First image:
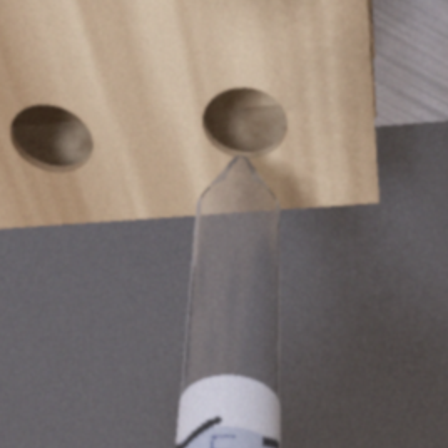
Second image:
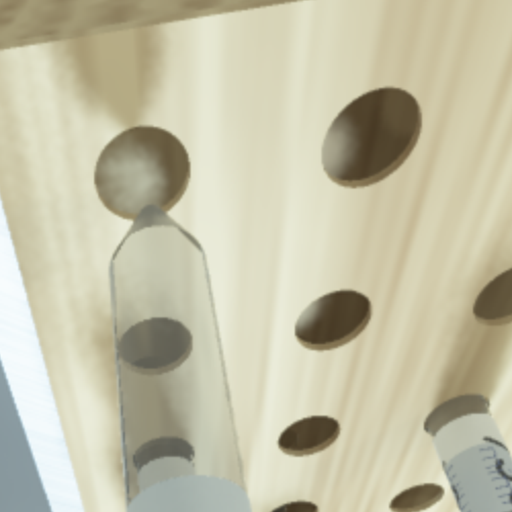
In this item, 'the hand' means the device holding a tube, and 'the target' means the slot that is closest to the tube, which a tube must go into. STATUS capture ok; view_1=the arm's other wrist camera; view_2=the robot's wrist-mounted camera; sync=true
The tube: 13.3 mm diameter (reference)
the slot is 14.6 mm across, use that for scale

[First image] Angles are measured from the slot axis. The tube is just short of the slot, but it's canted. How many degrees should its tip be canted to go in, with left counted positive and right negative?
-2°
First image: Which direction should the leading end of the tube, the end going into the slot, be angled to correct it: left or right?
right
